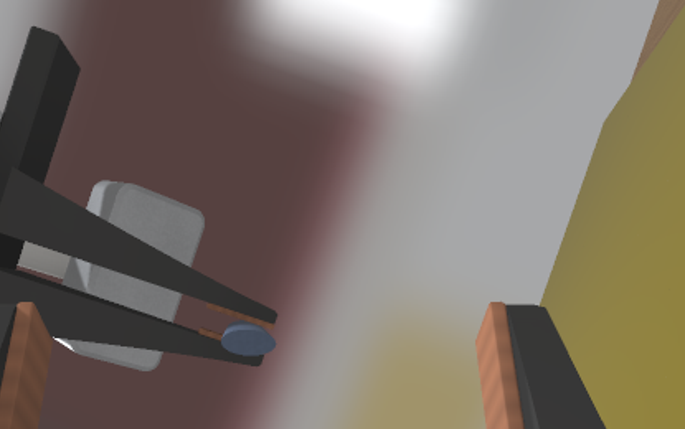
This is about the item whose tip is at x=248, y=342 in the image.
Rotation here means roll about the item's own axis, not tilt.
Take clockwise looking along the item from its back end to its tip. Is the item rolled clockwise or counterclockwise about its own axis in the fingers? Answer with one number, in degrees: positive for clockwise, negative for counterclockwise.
15
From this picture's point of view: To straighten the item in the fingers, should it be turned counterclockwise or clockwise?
clockwise
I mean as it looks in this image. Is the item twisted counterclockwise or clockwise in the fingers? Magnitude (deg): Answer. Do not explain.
counterclockwise, 15°
